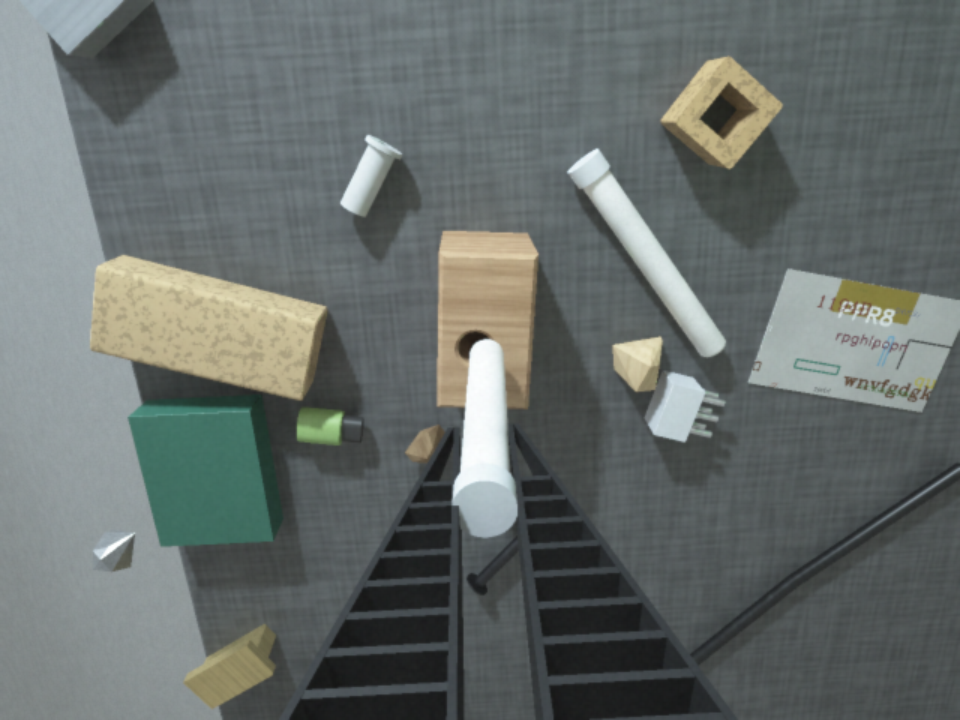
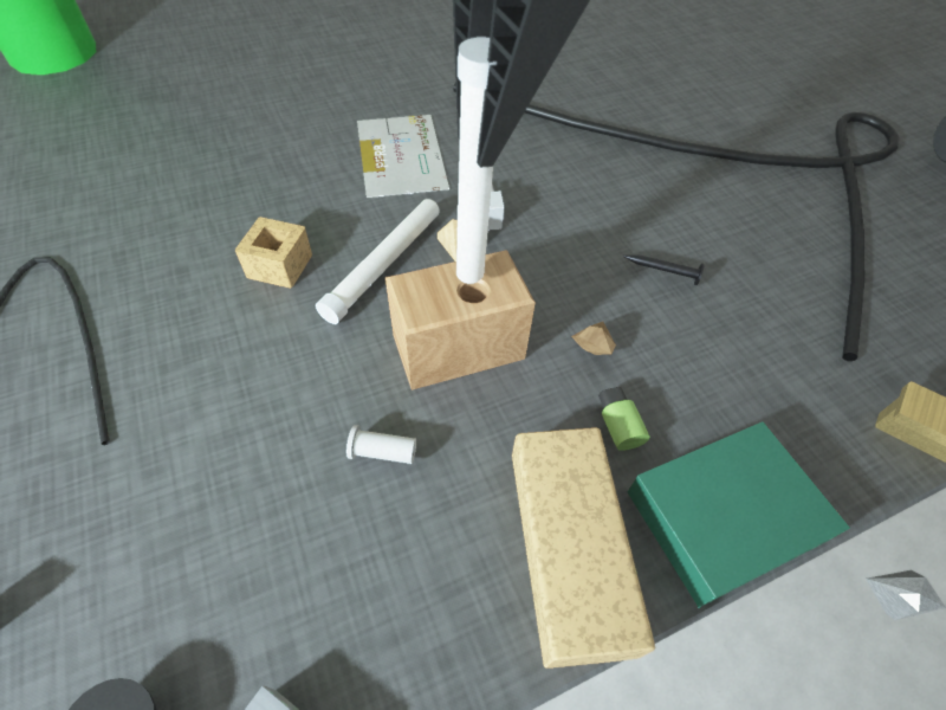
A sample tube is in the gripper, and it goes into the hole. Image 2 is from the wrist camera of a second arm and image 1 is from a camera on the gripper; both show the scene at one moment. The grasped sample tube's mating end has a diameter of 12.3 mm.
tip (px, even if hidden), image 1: [487, 354]
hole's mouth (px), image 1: [475, 349]
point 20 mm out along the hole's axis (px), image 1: [476, 368]
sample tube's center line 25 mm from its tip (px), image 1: [486, 380]
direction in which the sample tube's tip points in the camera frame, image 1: [0.02, -0.35, 0.94]
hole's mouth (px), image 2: [473, 290]
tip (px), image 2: [470, 274]
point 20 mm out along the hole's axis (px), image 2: [475, 259]
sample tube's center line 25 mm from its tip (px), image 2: [472, 233]
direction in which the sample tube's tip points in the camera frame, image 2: [-0.03, 0.55, 0.84]
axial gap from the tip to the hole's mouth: 6.7 mm
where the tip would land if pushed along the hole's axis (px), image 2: [469, 284]
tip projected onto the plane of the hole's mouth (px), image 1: [486, 348]
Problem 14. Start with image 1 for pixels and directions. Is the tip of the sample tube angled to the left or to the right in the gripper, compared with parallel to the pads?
right
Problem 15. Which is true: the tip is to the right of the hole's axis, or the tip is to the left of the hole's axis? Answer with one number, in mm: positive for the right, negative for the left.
+4.1
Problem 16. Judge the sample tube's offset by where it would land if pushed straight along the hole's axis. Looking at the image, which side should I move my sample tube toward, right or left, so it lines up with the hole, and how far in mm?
Left, 4.1 mm
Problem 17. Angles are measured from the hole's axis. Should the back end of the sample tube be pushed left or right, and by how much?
Right, 2°
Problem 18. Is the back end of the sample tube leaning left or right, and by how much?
Left, 2°
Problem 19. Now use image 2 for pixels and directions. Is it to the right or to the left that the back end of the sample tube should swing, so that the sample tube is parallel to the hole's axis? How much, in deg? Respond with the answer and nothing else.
1 deg left
